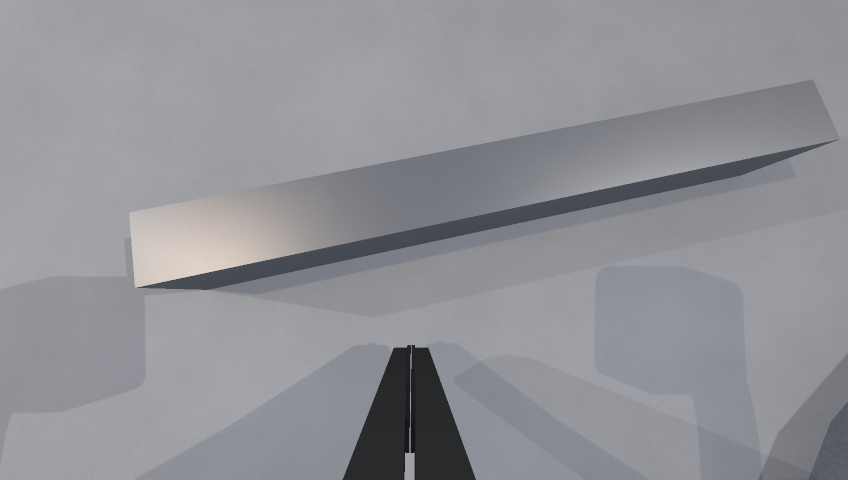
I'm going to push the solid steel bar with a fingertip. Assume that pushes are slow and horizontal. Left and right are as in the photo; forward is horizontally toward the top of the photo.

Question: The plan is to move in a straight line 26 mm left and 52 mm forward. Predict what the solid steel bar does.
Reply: It slides, and turns clockwise by about 15° (seen from above).

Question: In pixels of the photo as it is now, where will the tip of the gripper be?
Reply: [330, 186]

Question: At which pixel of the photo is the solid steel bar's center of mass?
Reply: [494, 190]

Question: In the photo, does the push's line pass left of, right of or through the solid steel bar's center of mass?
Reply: Left of it
